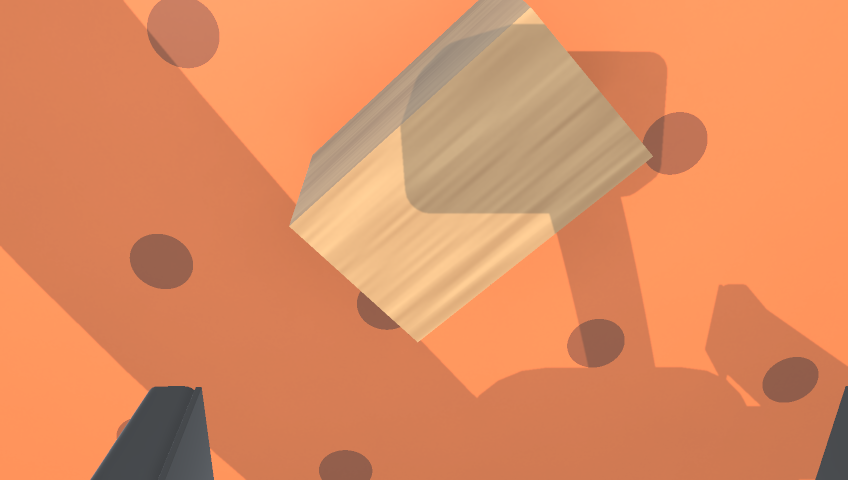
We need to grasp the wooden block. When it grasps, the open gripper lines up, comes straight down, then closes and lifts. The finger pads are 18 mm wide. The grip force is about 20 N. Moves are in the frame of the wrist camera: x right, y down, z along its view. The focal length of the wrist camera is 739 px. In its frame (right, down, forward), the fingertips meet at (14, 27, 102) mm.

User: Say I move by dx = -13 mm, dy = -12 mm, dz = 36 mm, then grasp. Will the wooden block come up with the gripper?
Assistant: No

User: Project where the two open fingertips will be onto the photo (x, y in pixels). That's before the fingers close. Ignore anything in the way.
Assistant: (195, 323) and (657, 323)

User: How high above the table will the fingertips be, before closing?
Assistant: 36 mm

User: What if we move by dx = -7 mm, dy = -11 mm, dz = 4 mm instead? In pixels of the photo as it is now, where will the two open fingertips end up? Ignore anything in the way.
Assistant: (166, 357) and (763, 356)

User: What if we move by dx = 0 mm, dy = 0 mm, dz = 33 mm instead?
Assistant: (261, 390) and (731, 389)

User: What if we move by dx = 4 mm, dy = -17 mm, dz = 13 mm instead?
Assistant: (257, 308) and (808, 309)

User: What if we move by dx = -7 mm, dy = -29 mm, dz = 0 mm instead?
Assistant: (156, 230) and (777, 233)
